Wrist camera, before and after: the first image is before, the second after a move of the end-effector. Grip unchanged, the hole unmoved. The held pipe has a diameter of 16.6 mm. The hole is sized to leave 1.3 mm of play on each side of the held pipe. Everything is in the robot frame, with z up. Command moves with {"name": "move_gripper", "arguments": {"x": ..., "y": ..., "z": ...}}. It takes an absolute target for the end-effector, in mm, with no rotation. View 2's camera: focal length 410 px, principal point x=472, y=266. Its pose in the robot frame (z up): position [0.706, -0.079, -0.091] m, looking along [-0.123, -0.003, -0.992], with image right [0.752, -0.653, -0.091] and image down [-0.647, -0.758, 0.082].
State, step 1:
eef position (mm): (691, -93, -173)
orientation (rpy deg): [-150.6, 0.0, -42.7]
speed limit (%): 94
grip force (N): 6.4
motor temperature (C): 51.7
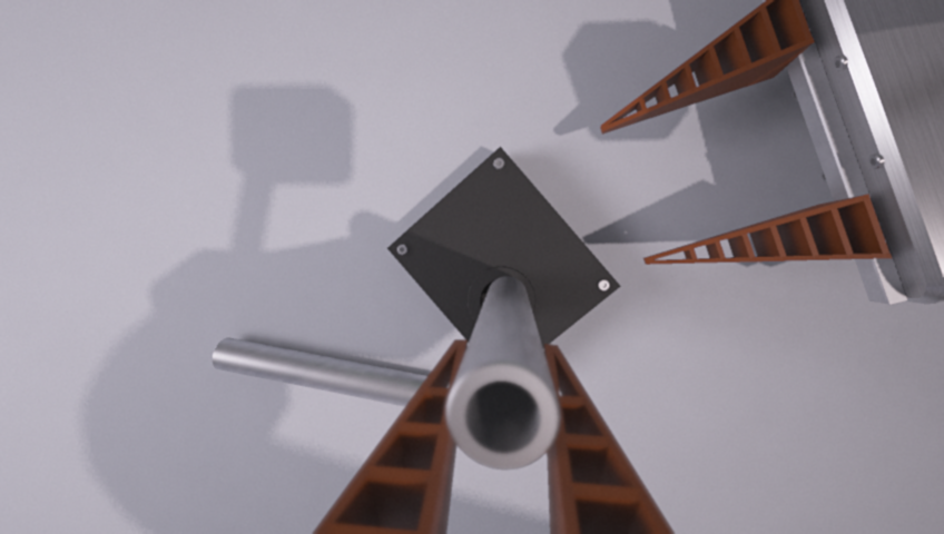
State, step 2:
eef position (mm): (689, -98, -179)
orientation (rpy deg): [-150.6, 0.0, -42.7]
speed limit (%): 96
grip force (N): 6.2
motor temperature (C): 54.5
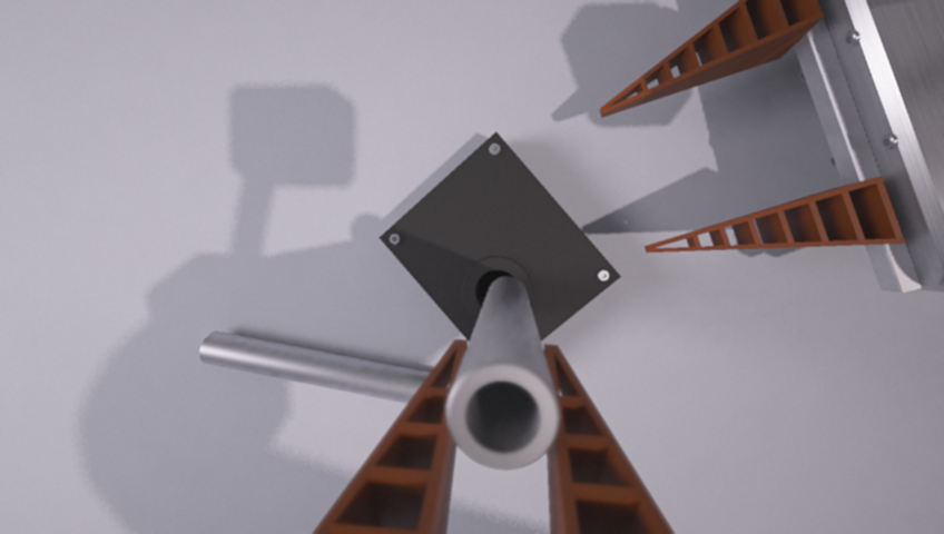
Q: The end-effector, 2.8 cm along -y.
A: {"name": "move_gripper", "arguments": {"x": 689, "y": -126, "z": -179}}
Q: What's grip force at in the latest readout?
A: 6.2 N
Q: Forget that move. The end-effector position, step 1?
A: (691, -93, -173)
